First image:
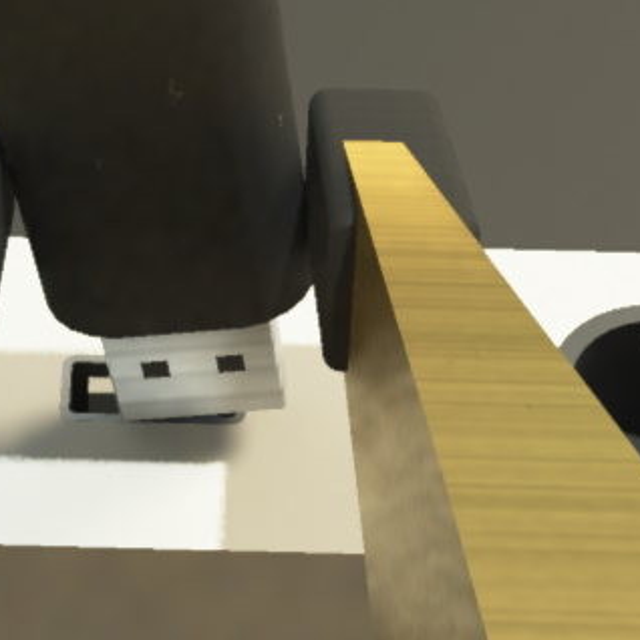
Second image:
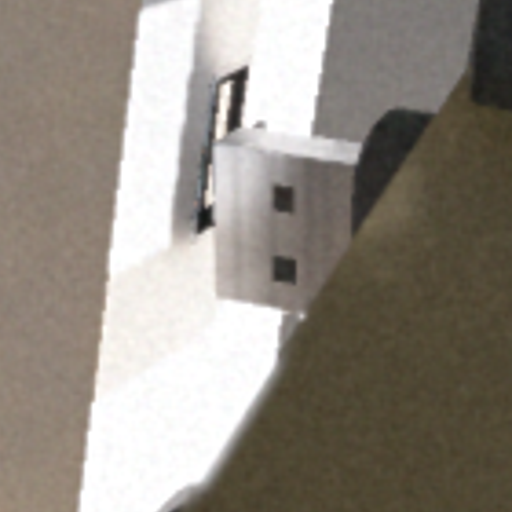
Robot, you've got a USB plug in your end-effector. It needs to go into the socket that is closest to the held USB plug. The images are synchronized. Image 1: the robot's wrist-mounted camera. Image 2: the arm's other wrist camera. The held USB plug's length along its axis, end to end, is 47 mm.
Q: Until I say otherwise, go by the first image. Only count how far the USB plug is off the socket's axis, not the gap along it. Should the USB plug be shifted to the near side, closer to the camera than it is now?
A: No
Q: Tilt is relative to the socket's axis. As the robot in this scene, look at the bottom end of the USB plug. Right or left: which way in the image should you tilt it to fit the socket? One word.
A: left
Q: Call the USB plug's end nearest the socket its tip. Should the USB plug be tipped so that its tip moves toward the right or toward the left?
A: Its tip should move toward the left.
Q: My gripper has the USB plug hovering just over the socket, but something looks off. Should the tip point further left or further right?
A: Further left.
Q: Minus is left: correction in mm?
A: -3.7 mm
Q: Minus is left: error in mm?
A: 3.7 mm
